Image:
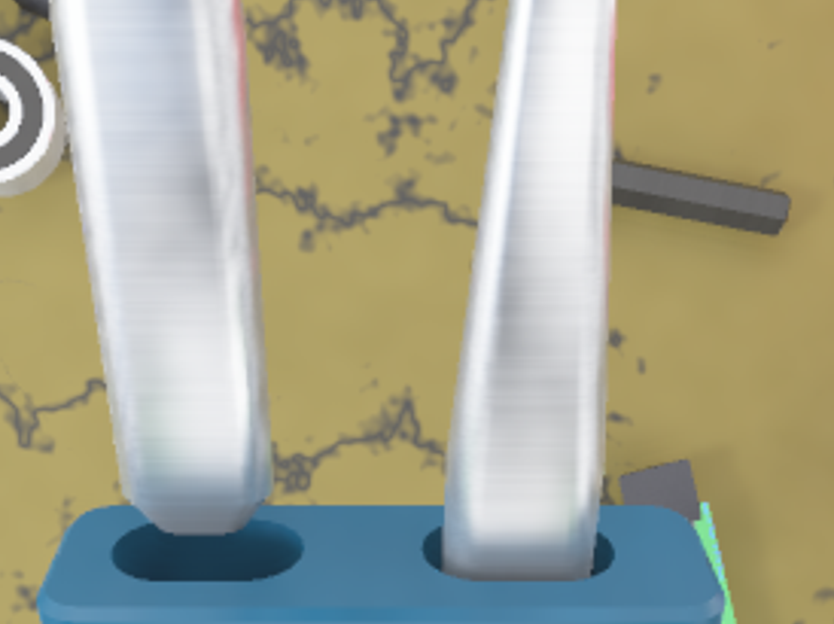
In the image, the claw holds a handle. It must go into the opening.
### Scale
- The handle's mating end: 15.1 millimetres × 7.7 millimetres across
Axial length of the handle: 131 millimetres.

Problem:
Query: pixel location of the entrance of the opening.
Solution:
(208, 549)
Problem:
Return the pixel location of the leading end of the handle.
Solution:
(202, 522)
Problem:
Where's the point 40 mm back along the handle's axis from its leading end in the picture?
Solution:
(156, 91)
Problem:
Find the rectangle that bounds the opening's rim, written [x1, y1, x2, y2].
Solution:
[111, 519, 303, 581]
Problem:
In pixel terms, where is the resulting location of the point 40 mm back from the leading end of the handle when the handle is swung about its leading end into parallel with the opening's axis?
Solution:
(155, 91)
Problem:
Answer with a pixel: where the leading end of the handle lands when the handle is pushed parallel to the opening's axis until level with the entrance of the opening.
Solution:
(203, 534)
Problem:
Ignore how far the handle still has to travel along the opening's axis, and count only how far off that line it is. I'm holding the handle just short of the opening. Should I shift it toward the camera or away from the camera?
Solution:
I should shift it toward the camera.
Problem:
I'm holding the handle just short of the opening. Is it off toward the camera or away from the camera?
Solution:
It's off away from the camera.
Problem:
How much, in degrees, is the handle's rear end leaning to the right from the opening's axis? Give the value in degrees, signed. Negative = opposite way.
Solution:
0
